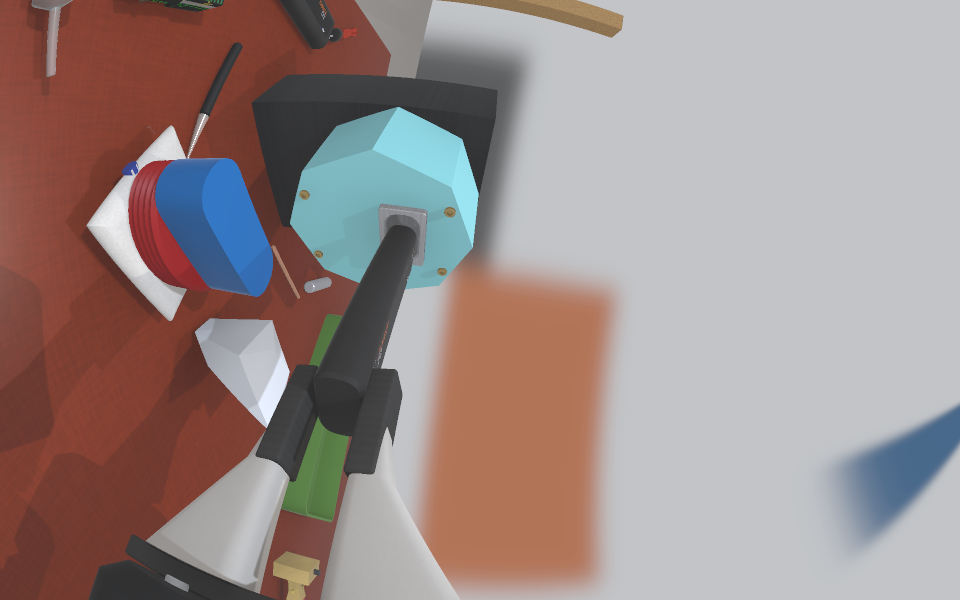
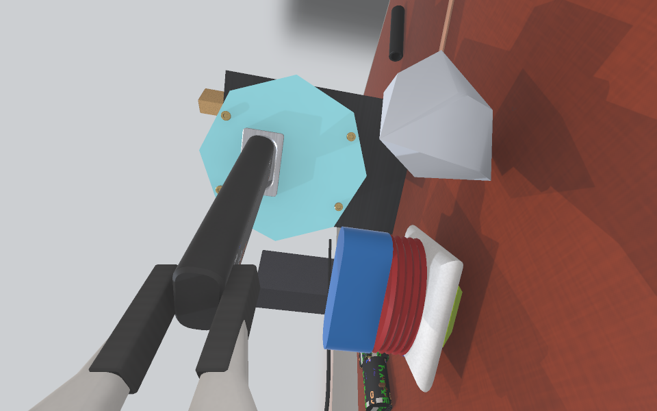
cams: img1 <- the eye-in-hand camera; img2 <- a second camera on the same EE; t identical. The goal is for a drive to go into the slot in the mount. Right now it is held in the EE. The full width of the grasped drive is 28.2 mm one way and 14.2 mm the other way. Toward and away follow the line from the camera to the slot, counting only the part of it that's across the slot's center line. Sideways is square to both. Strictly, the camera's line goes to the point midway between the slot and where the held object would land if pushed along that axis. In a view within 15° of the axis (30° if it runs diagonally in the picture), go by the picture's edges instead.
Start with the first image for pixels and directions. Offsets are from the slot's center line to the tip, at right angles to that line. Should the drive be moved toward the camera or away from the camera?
toward the camera

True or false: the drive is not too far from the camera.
False

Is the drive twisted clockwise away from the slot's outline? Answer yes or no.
Yes

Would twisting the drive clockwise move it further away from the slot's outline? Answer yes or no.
Yes

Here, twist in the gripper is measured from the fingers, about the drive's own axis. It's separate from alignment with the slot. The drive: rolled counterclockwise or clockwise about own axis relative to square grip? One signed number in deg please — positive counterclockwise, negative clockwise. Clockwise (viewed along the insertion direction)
-14

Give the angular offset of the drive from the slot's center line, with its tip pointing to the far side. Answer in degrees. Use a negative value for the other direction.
+19

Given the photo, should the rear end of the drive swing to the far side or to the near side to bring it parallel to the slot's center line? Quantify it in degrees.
Far side, 19°

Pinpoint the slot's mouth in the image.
(401,239)

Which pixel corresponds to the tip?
(399,251)

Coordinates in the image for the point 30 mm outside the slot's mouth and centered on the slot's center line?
(387,288)

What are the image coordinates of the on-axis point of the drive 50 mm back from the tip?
(374,313)

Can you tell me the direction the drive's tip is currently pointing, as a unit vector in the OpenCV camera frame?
[0.00, -0.57, 0.83]

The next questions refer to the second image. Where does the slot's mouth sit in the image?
(260,163)

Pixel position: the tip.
(259,159)

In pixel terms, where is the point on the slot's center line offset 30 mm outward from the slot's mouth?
(250,171)

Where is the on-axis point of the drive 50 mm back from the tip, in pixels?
(236,213)

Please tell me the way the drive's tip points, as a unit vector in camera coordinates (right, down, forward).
[0.00, -0.57, 0.83]

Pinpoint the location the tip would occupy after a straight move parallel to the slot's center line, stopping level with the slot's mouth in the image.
(260,158)

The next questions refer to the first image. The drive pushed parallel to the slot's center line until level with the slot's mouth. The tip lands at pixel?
(401,243)

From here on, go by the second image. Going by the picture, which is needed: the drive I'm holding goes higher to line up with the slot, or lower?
lower

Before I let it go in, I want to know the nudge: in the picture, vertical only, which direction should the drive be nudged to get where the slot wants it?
Down
